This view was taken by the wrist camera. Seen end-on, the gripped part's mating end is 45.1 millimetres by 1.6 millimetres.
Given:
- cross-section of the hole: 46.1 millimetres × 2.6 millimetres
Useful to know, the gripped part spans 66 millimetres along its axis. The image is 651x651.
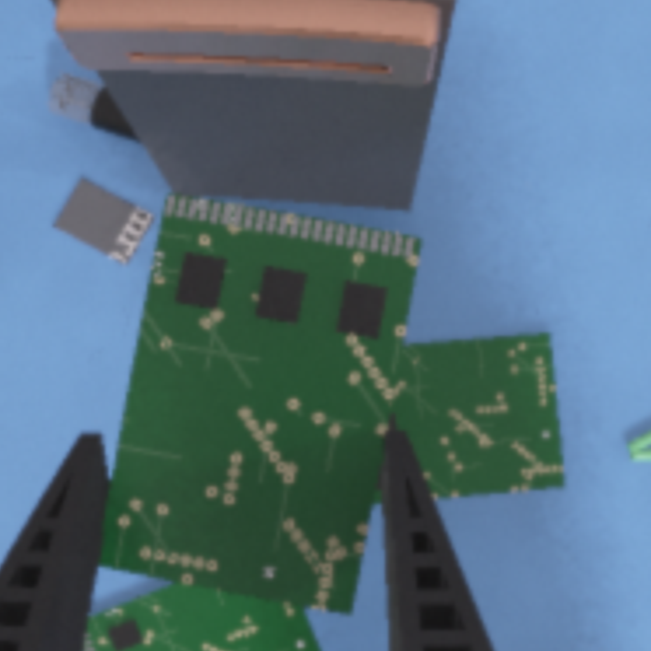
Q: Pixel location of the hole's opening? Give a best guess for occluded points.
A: (257,61)

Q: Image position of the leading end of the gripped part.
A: (294,214)

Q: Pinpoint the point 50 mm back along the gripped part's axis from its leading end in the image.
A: (239,498)

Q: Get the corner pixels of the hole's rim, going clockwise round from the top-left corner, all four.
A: (128,54), (388,67), (388,72), (131,59)

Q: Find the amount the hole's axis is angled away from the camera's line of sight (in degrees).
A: 68°

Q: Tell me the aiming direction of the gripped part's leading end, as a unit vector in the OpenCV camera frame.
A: [0.18, -0.98, -0.05]

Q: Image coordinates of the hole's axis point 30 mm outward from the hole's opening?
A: (240,222)

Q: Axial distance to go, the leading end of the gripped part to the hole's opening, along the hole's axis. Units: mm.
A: 27 mm

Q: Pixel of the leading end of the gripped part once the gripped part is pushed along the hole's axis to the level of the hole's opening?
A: (308,70)

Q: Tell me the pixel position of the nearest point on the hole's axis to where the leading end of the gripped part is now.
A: (242,207)

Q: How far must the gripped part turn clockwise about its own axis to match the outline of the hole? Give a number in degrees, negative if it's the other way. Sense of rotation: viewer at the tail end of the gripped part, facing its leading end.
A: -2

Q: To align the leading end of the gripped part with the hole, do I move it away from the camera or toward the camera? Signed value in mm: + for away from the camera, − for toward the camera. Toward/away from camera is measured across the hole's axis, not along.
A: -2

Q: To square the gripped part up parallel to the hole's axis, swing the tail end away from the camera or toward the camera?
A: Toward

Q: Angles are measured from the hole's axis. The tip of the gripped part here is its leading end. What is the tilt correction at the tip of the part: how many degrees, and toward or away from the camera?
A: 2° away from the camera

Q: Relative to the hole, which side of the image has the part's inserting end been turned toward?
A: Right
